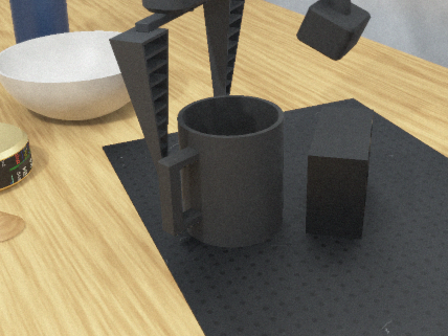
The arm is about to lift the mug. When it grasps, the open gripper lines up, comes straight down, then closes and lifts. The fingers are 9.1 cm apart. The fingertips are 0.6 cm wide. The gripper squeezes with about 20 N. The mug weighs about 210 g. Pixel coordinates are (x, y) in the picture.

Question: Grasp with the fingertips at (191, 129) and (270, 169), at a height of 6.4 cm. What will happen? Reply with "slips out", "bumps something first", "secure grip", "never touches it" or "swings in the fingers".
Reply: secure grip
